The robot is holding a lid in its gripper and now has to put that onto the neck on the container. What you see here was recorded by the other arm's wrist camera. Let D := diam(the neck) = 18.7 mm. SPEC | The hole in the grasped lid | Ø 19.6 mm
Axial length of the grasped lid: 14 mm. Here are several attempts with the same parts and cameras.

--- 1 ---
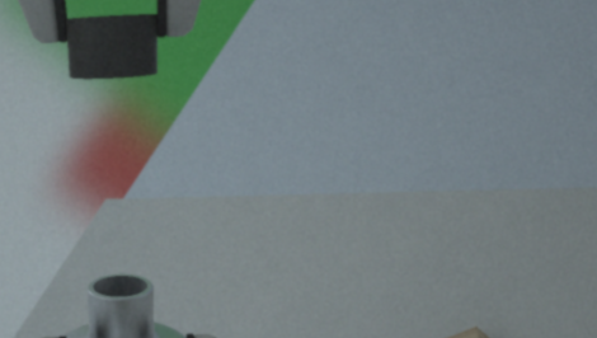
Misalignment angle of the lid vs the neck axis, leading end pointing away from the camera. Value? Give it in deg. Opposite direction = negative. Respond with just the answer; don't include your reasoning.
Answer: 0.0
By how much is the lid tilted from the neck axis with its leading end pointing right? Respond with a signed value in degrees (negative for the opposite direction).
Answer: 0.0

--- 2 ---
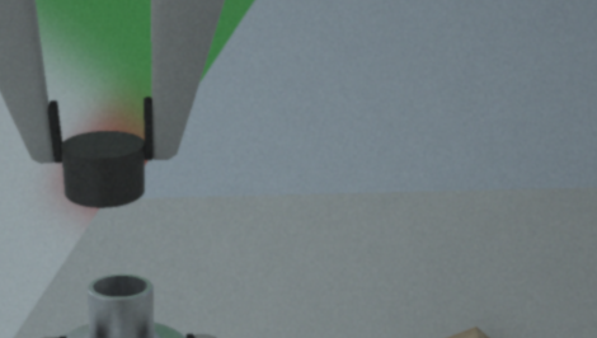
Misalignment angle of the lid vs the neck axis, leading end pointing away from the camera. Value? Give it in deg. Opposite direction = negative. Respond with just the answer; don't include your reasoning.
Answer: +9.3
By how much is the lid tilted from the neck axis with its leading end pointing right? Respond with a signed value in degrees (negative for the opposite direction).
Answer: -0.1

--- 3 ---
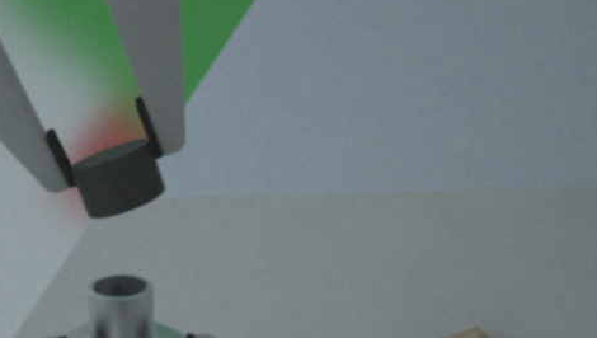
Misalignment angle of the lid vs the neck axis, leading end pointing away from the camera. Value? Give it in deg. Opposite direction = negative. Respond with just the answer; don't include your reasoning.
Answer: -1.3
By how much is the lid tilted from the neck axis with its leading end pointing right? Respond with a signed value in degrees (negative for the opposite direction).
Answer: +17.7

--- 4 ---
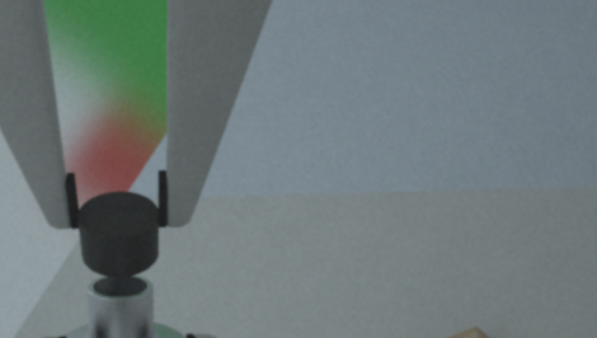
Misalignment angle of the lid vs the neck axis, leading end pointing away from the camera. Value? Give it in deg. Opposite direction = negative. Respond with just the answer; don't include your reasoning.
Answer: +18.6
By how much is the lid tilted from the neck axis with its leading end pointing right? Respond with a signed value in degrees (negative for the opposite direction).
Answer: +1.2

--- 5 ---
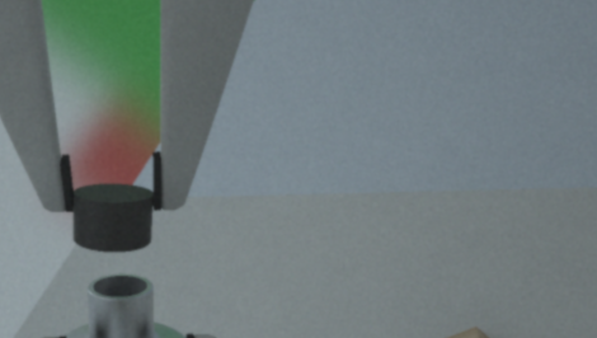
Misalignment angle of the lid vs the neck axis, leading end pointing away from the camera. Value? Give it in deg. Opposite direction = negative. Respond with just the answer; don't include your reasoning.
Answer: -0.5
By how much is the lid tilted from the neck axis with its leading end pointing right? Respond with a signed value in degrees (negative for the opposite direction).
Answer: -3.2

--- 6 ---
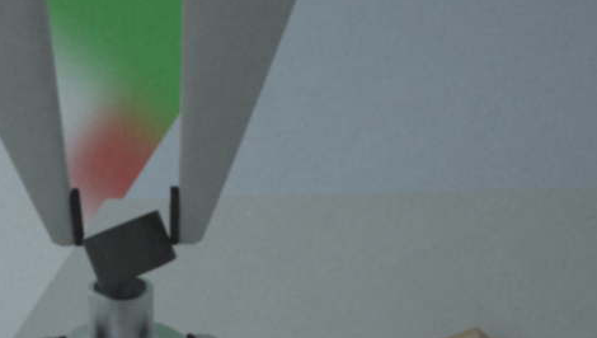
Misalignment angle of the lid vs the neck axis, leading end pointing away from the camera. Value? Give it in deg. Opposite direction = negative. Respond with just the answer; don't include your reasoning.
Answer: -17.7
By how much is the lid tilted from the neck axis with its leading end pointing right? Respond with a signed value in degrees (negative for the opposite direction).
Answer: +20.1

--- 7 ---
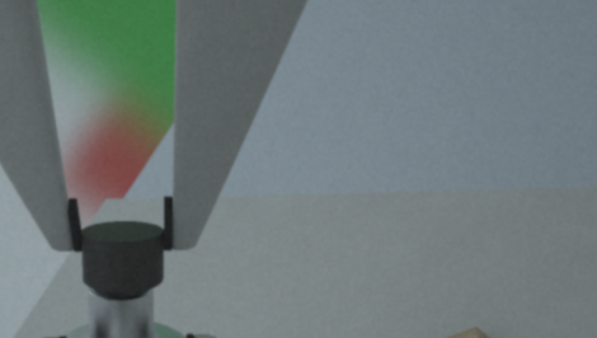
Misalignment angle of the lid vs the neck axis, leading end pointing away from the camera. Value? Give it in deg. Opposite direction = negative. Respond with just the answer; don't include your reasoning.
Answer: -3.2
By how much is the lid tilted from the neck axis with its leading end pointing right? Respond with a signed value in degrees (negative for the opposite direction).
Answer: -0.8

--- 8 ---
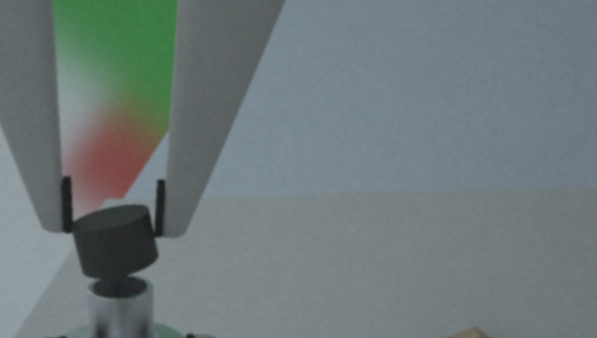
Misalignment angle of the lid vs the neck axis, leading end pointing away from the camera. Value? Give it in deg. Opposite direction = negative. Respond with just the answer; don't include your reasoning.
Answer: -1.2
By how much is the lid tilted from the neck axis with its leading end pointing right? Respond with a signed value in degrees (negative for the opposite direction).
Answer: +10.7
